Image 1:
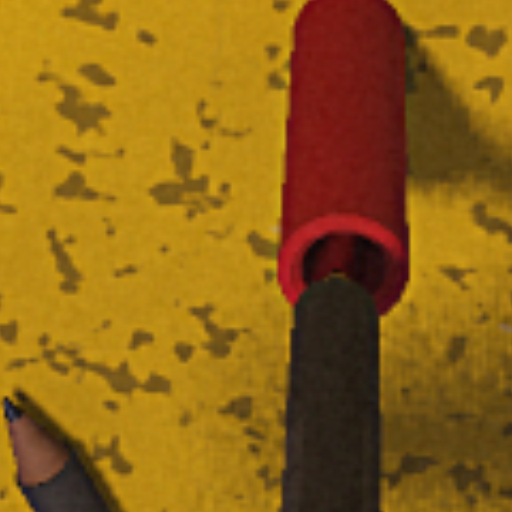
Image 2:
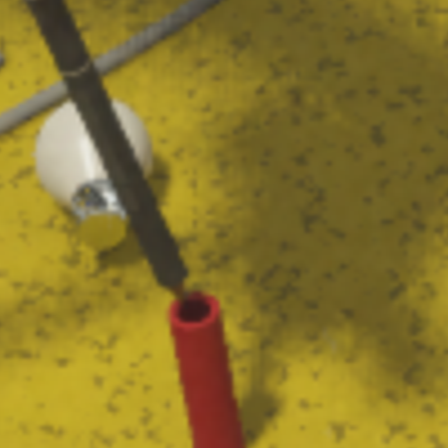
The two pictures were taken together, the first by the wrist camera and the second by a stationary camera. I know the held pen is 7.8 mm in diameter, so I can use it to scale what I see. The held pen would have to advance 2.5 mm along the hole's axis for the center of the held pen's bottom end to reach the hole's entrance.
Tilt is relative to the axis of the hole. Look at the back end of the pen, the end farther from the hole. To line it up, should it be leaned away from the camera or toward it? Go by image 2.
Away
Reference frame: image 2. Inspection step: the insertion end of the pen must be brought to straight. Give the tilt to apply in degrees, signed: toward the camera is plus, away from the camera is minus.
2°
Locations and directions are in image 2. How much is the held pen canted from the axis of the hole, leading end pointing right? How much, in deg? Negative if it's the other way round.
10
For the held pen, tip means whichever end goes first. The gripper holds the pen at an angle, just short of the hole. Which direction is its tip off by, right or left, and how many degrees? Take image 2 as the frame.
Right, 10 degrees
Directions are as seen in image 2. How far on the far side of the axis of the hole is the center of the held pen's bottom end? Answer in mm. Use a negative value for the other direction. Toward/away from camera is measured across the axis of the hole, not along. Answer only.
-1
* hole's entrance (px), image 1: [343, 274]
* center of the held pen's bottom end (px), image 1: [336, 273]
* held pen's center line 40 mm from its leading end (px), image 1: [332, 480]
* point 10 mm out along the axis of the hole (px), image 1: [341, 337]
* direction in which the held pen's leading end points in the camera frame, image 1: [-0.01, -0.18, 0.98]
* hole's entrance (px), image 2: [193, 308]
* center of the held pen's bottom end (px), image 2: [186, 305]
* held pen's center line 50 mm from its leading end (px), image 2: [116, 153]
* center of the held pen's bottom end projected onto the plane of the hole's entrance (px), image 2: [187, 313]
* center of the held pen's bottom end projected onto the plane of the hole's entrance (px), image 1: [336, 258]
